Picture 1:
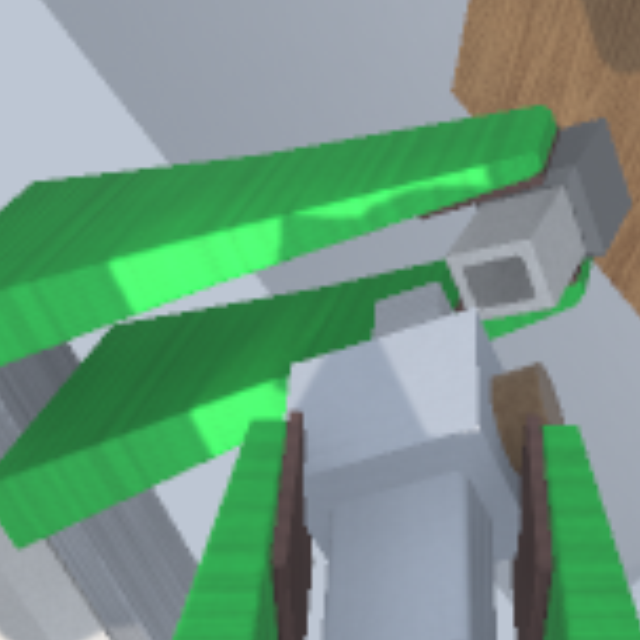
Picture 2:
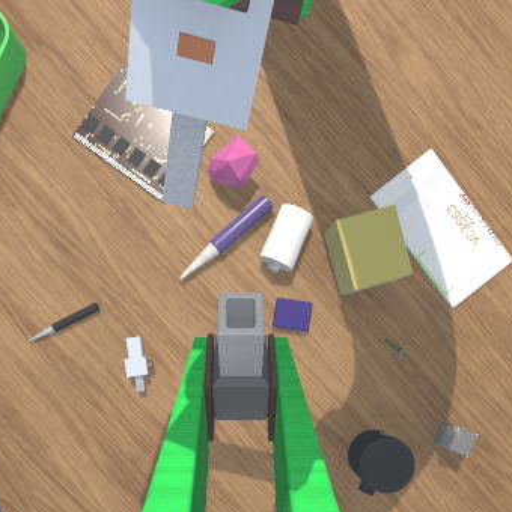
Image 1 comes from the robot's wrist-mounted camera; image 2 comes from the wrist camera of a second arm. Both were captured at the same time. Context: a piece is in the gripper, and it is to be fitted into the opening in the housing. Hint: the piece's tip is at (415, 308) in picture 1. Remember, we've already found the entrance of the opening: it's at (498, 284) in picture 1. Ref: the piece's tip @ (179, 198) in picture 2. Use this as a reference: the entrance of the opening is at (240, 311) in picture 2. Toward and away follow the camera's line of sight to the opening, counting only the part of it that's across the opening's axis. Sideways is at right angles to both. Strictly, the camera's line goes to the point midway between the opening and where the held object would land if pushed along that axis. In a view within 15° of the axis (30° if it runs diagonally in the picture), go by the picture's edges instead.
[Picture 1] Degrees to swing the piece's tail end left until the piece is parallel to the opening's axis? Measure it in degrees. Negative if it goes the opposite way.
20.1
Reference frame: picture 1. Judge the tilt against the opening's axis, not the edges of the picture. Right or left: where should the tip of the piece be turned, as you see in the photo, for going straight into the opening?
right
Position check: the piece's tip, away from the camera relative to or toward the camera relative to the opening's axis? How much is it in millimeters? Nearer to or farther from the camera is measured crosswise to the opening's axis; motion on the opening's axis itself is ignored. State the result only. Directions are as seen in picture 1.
Toward, 7 mm
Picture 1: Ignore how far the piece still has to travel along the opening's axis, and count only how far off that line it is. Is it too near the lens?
Yes
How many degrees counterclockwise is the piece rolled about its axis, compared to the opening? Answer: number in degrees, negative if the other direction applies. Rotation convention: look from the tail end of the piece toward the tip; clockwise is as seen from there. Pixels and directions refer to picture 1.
-1.9
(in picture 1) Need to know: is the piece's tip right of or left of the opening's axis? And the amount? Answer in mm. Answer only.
Left, 5 mm
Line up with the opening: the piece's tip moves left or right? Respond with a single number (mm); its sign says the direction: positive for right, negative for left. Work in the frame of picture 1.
5
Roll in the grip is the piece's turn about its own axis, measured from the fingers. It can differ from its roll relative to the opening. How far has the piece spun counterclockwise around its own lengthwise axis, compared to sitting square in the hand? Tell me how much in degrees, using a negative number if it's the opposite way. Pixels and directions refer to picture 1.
22.8
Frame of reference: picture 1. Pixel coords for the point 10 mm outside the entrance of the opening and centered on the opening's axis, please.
(467, 332)
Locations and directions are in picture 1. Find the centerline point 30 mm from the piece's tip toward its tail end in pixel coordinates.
(411, 559)
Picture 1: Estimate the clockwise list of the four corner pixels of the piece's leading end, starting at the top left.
(374, 300), (439, 279), (456, 316), (393, 336)
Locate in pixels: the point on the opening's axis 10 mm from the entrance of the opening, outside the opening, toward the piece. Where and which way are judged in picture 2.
(240, 269)
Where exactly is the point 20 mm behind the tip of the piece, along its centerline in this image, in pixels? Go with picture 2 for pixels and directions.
(203, 30)
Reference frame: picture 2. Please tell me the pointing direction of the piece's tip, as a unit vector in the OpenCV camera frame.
[-0.22, 0.77, 0.60]
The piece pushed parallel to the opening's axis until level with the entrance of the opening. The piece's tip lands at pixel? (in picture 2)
(192, 302)
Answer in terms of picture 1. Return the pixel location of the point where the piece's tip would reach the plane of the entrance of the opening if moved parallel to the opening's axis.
(490, 203)
